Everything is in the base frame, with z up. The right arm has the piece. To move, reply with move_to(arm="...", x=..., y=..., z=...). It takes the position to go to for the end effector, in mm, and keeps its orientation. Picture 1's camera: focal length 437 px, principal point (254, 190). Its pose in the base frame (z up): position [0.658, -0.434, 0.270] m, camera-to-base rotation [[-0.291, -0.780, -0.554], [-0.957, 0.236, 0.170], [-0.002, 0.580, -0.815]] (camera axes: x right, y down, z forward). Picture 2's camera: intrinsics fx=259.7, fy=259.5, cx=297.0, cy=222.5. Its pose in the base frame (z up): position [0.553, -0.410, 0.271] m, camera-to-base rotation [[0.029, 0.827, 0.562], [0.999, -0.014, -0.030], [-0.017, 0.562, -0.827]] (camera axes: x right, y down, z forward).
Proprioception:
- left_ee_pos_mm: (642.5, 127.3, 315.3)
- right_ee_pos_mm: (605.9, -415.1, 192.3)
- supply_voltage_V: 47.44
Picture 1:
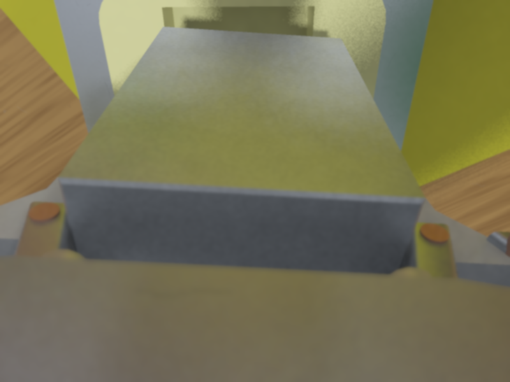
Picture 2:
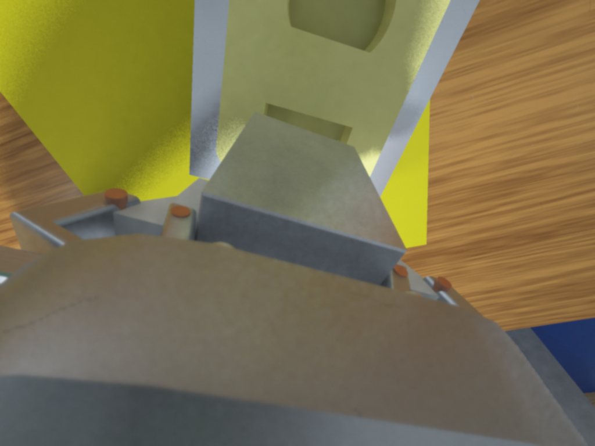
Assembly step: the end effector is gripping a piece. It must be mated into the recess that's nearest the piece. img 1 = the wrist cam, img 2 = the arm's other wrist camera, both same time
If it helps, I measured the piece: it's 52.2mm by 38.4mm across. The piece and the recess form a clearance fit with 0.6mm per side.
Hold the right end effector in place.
move_to(arm="right", x=605.9, y=-415.1, z=192.3)

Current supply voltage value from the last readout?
47.44 V

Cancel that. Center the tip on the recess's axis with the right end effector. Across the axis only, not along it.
move_to(arm="right", x=606.8, y=-411.3, z=192.3)
